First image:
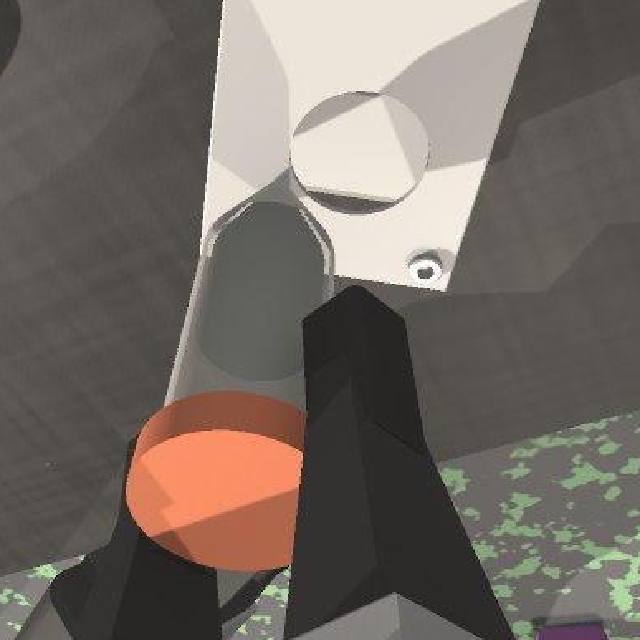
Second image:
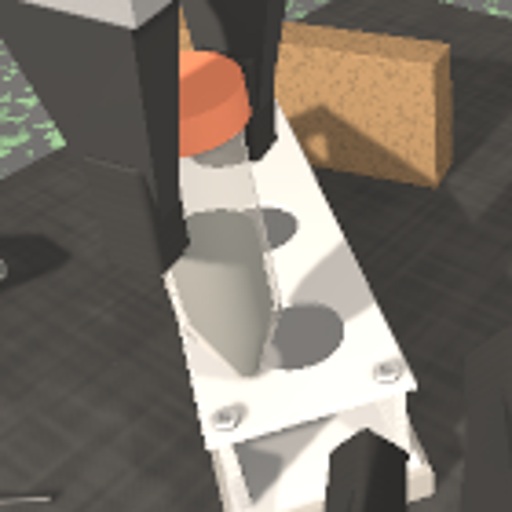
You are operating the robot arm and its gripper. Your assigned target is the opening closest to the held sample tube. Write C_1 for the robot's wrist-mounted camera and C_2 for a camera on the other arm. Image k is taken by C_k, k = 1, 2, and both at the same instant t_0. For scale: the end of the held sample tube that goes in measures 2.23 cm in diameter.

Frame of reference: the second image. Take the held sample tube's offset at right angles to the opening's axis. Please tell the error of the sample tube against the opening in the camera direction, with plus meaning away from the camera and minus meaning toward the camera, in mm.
-10.5 mm
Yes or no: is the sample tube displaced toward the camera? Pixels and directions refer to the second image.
Yes
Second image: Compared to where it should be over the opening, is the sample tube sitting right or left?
left
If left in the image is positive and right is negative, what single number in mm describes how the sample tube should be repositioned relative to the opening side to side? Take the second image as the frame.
-12.8 mm
